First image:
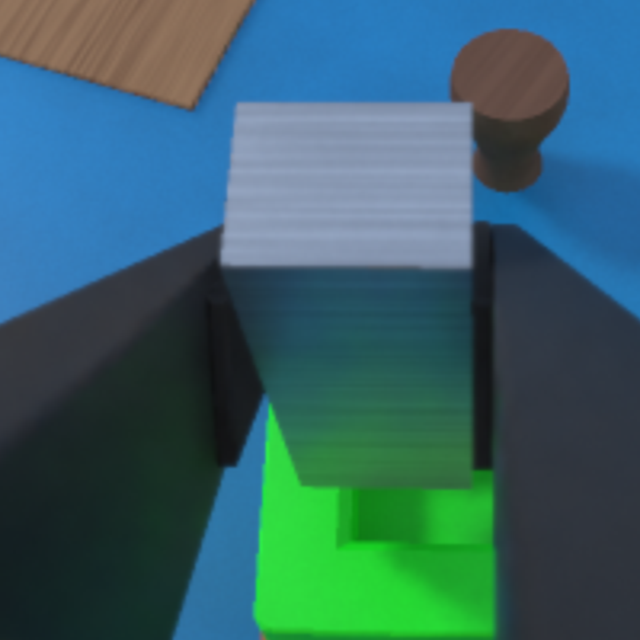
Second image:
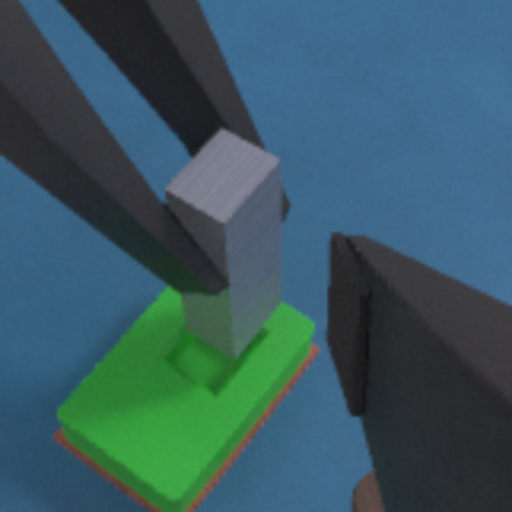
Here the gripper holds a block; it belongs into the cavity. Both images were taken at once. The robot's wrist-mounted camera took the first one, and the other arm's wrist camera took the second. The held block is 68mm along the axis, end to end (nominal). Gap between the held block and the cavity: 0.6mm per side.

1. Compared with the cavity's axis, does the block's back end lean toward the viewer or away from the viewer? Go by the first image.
Toward

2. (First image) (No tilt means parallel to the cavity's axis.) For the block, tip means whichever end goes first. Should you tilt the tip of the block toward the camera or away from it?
toward

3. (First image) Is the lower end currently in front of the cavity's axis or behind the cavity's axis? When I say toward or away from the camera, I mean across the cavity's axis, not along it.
Behind
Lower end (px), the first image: [387, 427]
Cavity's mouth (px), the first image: [436, 477]
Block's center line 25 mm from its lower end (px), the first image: [376, 358]
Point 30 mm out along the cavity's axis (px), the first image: [429, 387]
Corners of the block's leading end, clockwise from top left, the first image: [307, 366], [471, 367], [471, 489], [301, 487]
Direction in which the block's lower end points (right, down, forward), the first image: [-0.01, 0.50, 0.86]
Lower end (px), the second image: [233, 316]
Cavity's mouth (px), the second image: [213, 344]
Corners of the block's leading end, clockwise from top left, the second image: [232, 274], [281, 303], [235, 360], [186, 329]
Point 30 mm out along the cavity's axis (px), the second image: [214, 297]
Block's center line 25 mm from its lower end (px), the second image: [230, 270]
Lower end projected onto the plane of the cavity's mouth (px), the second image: [232, 334]
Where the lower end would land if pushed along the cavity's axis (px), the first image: [392, 460]

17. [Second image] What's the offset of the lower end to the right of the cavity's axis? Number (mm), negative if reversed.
+5.8

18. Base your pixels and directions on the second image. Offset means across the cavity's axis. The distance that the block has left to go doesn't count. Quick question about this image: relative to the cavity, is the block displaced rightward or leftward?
It's displaced rightward.
